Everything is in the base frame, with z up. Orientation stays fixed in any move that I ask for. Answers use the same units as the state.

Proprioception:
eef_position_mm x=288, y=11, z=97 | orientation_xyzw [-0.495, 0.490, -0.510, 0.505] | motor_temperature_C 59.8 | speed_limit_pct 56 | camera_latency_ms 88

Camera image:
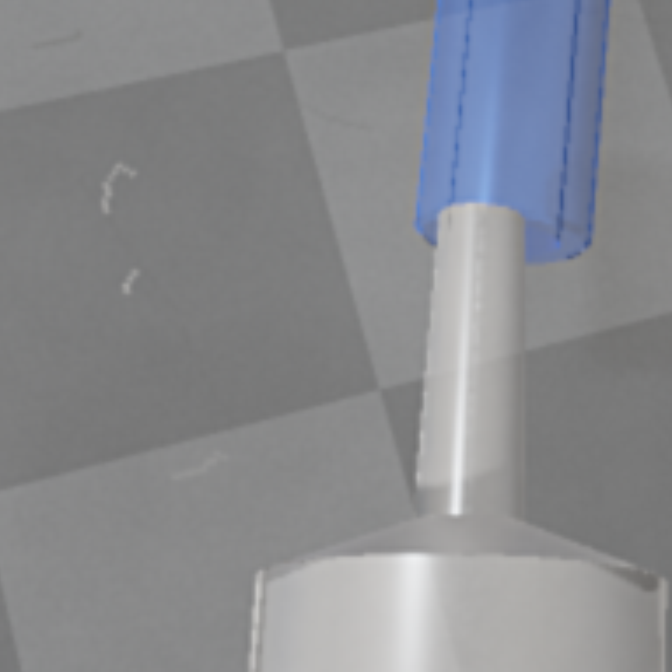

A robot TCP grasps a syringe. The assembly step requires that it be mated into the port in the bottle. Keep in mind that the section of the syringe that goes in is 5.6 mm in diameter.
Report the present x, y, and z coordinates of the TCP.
x=288, y=11, z=97
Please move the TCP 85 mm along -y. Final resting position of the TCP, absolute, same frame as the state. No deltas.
x=288, y=-74, z=97
